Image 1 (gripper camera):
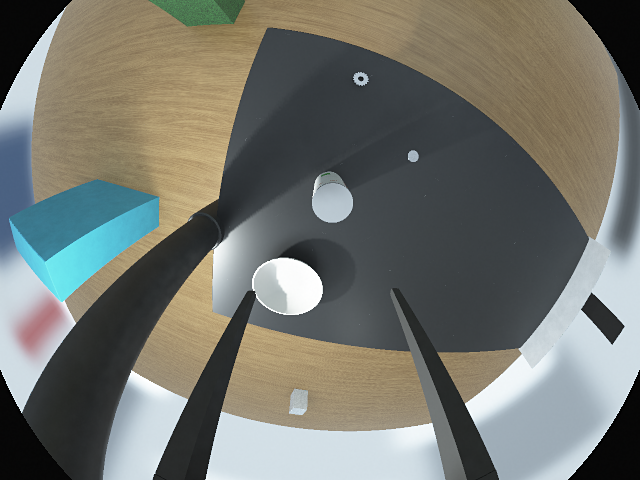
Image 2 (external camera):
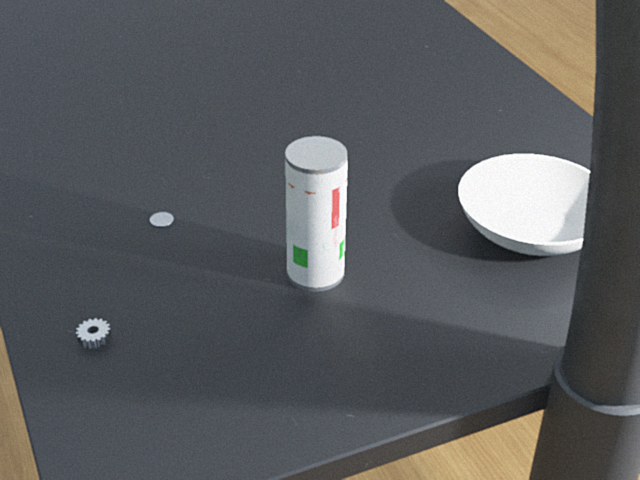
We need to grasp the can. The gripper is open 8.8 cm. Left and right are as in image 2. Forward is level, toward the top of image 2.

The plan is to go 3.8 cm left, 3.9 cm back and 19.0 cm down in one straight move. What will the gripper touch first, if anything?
Nothing
